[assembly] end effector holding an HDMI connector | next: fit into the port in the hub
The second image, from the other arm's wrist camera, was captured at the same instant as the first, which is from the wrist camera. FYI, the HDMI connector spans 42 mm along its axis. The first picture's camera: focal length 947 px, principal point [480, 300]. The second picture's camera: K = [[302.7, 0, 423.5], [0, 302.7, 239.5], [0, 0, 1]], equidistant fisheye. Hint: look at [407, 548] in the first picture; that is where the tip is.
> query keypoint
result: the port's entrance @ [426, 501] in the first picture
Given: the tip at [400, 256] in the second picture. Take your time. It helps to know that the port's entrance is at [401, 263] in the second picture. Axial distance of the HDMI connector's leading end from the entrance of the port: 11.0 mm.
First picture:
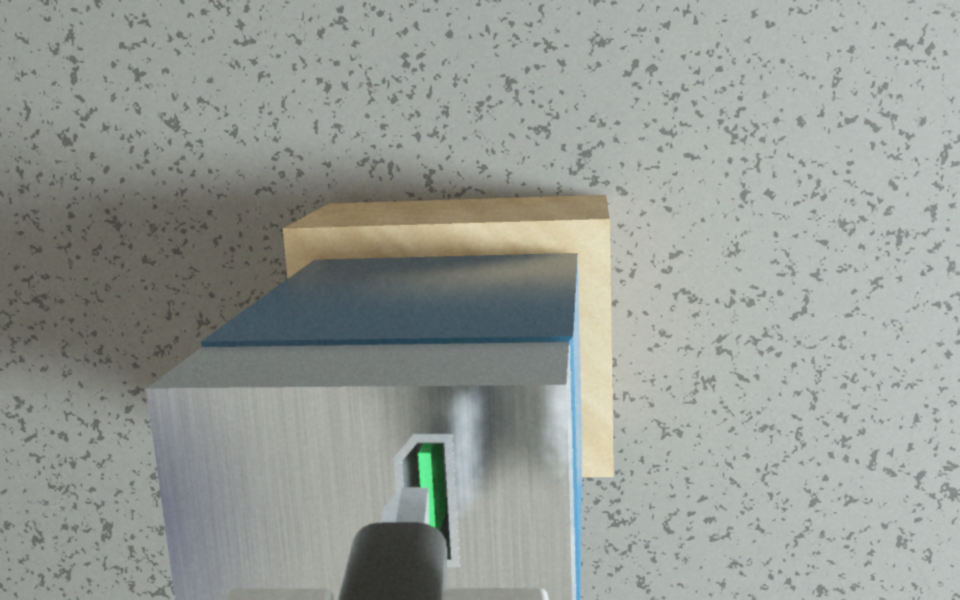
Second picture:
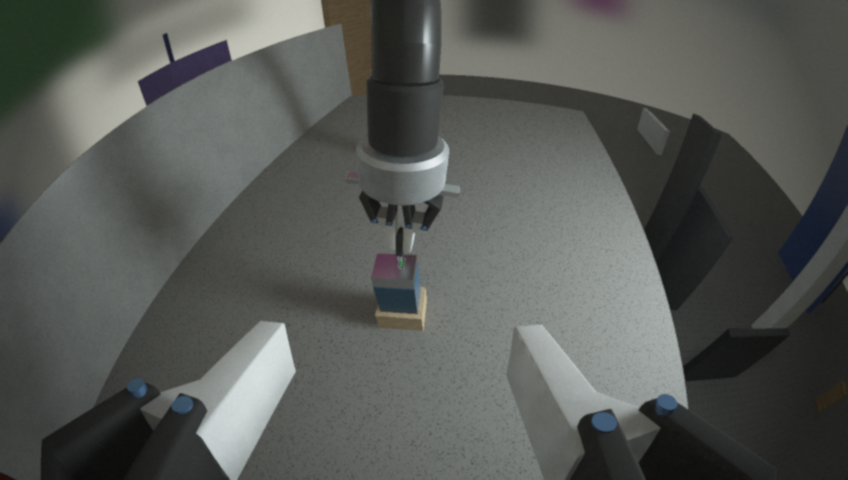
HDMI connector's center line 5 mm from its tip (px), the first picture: [403, 574]
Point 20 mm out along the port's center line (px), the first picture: [391, 597]
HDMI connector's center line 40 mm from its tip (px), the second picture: [400, 231]
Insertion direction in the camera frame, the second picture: [0.05, 0.71, 0.70]
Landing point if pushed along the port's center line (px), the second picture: [401, 263]
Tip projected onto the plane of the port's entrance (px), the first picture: [425, 501]
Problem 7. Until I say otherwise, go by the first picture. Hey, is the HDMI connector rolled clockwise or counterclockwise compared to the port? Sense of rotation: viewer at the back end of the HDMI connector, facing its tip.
Clockwise
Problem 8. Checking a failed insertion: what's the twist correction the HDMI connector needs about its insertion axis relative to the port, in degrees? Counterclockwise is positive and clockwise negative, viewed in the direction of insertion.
3°
